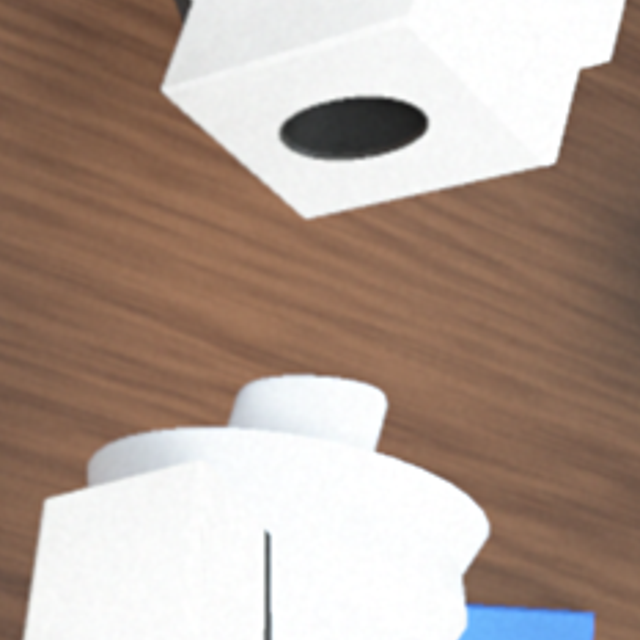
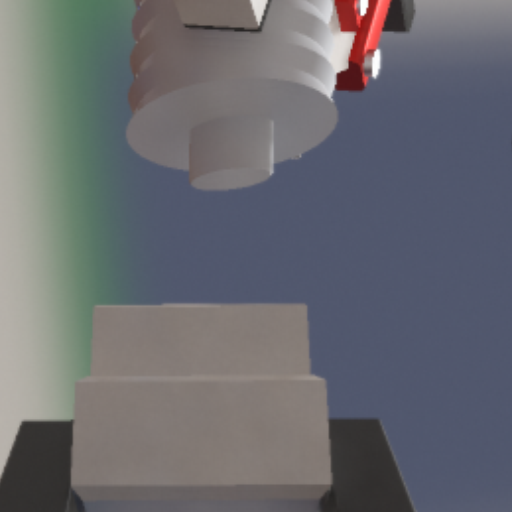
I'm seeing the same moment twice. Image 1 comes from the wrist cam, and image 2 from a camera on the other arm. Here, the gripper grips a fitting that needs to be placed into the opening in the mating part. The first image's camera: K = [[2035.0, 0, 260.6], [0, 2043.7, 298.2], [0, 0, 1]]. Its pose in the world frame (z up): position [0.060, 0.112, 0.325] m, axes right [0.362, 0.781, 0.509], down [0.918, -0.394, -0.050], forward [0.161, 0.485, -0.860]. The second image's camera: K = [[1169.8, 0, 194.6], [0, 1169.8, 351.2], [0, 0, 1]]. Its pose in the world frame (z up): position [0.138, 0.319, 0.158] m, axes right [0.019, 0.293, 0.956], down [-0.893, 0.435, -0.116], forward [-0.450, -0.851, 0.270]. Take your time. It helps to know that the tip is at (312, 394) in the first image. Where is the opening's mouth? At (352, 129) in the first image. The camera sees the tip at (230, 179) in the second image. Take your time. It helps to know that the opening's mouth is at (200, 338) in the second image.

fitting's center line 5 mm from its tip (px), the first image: (293, 458)
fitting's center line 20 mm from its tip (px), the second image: (230, 60)
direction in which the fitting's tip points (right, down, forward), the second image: [-0.01, 0.89, -0.45]
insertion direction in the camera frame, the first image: [0.27, -0.84, 0.47]
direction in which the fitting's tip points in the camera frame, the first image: [0.26, -0.84, 0.48]
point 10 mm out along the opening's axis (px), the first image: (317, 240)
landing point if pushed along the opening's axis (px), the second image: (234, 337)
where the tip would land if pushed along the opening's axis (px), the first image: (395, 118)
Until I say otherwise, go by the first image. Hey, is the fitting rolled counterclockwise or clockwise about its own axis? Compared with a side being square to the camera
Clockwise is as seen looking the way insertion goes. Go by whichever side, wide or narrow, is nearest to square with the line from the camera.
counterclockwise
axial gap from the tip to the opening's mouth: 23 mm
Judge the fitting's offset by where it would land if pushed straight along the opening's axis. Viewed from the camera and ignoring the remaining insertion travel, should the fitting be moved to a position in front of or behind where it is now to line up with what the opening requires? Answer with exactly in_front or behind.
behind
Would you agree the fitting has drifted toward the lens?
Yes
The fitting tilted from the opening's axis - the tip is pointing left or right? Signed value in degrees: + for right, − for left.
0
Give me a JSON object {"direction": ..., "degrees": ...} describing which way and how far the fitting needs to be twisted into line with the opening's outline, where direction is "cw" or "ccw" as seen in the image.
{"direction": "ccw", "degrees": 15}
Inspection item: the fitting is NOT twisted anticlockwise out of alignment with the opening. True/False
True
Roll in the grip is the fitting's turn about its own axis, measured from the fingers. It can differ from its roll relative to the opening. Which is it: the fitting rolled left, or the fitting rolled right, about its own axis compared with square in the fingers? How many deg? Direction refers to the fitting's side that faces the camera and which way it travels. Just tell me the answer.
0 deg
